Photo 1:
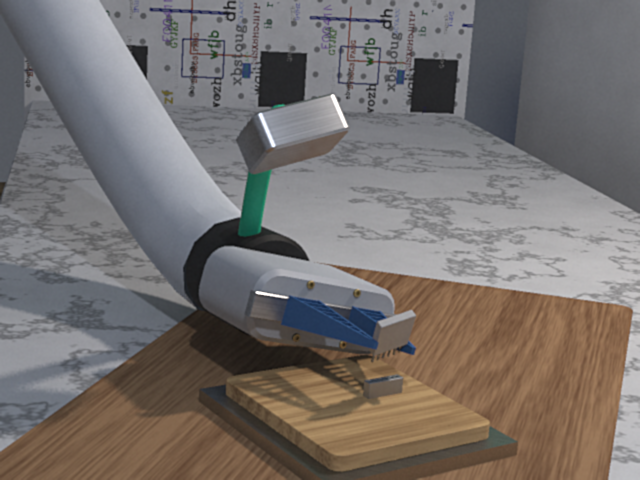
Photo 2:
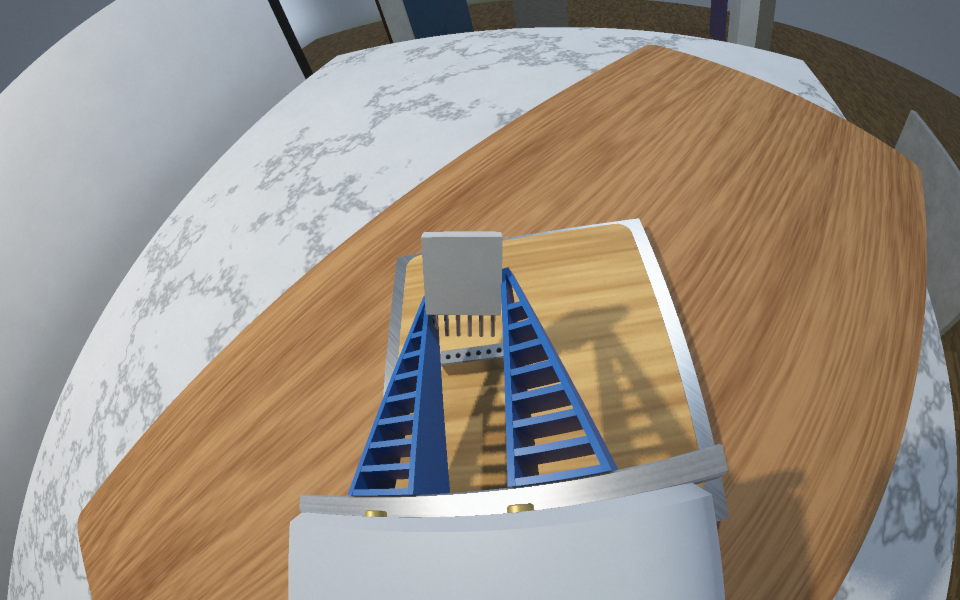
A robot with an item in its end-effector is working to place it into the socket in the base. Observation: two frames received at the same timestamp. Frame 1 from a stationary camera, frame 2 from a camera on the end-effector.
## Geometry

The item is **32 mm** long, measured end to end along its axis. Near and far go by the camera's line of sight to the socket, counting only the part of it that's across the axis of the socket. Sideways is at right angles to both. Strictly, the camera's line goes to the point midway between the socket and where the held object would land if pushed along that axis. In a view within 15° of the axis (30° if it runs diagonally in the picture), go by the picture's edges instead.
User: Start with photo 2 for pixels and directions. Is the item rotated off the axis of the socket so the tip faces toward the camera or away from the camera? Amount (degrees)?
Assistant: Toward, 24°

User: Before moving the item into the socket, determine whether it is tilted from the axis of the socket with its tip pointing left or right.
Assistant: Left

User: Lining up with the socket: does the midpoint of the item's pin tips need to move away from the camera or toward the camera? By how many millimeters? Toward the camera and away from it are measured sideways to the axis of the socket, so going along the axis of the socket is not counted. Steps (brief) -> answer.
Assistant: Photo 2: tip at (464, 335), socket at (473, 353)
Photo 1: tip at (385, 356), socket at (383, 378)
Let g be the gap along the axis, d the offset away from photo 2's camera, and s the offset to the right in photo 2
s ≈ 0.0 mm
In photo 2 it looks 6.2 mm out along the axis: 0.49 g + 0.87 d = 6.2
In photo 1 it looks 11.9 mm out along the axis: 0.94 g - 0.18 d - 0.3 s = 11.9
Solving: g = 12.7 mm, d = 0.0 mm
Answer: 0.0 mm
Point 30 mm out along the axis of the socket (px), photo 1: (388, 326)
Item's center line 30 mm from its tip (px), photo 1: (396, 321)
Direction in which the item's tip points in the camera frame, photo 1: [-0.15, 0.70, 0.70]
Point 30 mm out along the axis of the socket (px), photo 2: (449, 304)
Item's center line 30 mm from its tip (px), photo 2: (462, 241)
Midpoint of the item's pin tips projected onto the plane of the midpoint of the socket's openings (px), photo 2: (473, 353)
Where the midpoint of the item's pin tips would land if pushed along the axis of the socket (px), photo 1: (383, 378)

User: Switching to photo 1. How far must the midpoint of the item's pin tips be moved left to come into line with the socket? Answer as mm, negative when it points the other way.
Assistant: -0.1
